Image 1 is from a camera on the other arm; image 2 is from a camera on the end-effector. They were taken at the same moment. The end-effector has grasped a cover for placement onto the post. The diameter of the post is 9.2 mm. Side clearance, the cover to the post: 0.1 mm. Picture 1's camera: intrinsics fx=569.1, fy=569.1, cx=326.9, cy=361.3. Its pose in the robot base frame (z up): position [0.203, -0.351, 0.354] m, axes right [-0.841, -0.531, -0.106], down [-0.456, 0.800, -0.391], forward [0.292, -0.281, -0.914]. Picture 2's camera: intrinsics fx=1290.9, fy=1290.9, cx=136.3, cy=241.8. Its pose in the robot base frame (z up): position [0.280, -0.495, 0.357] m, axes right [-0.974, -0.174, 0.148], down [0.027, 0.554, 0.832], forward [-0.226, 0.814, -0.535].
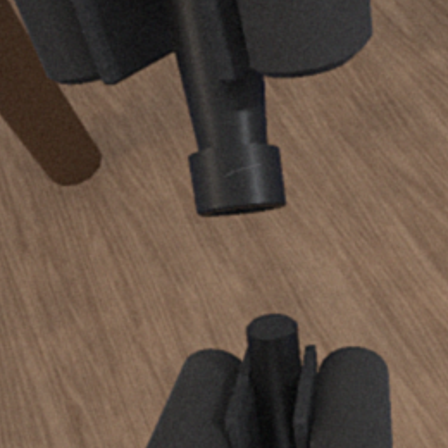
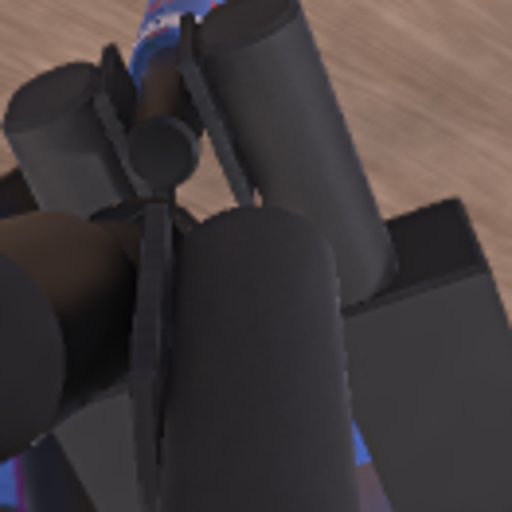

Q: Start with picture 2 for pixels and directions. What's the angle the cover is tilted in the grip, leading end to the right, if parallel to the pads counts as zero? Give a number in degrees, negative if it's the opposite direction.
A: 11

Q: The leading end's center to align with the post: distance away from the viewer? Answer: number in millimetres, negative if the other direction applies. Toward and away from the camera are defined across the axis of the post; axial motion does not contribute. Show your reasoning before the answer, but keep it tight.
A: Picture 2: leading end at (151, 260), post at (161, 155)
Picture 1: leading end at (242, 211), post at (271, 322)
Let g be the gap along the axis, d the offset away from picture 2's camera, and s the offset to the right in picture 2
s ≈ 1.0 mm
In picture 2 it looks 10.9 mm out along the axis: 0.32 g + 0.95 d - 0.01 s = 10.9
In picture 1 it looks 16.9 mm out along the axis: 0.9 g - 0.31 d - 0.29 s = 16.9
Solving: g = 20.7 mm, d = 4.5 mm
=> -4.5

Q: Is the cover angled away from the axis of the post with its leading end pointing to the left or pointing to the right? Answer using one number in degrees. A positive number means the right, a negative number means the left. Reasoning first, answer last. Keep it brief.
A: Leading end at (151, 260)
30 mm back along its center line: (52, 307)
If it were straight, that would be at (126, 403)
The difference has a component of 89.2 px to the left
At about 12.18 px/mm, that's 89.2 / 12.18 = 7.3 mm
Its back end leans asin(7.3 / 30) = 14° that way, so its leading end points to the right
=> 14

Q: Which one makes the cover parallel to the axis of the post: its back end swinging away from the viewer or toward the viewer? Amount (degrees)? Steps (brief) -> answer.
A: Leading end at (151, 260)
30 mm back along its center line: (52, 307)
If it were straight, that would be at (126, 403)
The difference has a component of 72.0 px toward the viewer
At about 10.78 px/mm, that's 72.0 / 10.78 = 6.7 mm
Its back end leans asin(6.7 / 30) = 13° that way, so its leading end points away from the viewer
=> away, 13°
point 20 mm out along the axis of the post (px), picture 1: (258, 207)
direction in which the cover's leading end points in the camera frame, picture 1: [0.12, 0.98, 0.19]
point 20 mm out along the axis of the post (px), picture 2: (149, 217)
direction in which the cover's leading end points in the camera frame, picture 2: [0.28, -0.12, 0.95]
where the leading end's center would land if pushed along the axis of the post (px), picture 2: (162, 191)
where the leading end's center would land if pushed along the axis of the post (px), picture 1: (258, 334)

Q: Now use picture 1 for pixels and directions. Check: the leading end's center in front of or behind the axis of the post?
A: in front

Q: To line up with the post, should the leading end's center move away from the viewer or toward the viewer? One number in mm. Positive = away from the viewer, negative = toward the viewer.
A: 3.9

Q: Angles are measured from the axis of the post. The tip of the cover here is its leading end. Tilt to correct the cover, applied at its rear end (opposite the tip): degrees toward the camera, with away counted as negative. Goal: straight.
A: 19°

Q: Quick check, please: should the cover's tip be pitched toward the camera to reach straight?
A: No
